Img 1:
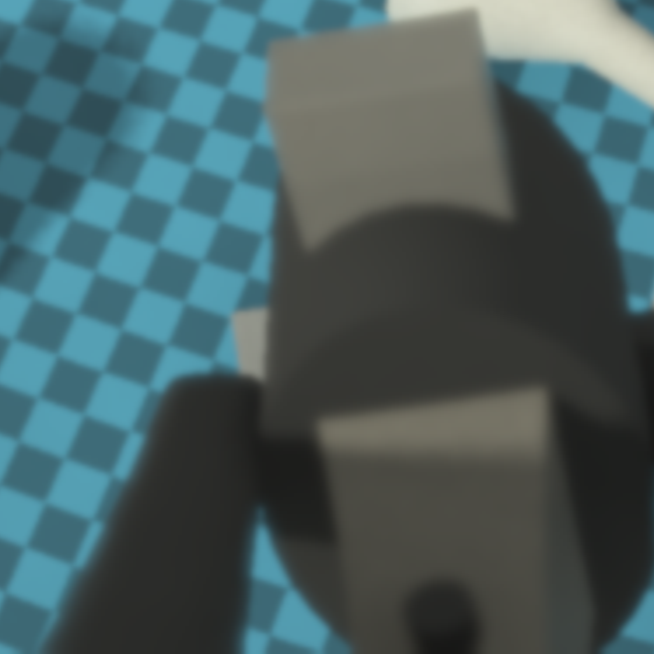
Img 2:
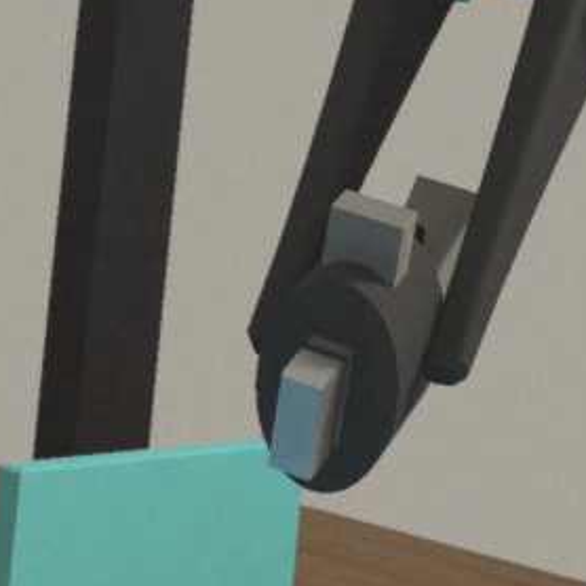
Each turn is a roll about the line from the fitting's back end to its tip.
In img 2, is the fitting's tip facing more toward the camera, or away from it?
Toward

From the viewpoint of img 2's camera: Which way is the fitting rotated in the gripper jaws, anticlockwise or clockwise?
Clockwise

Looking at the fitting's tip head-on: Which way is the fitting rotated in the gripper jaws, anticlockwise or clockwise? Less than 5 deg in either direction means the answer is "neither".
Clockwise

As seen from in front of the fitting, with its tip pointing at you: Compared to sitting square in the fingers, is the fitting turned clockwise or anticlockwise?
Clockwise

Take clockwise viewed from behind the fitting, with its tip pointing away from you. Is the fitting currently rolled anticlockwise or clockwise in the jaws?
Anticlockwise
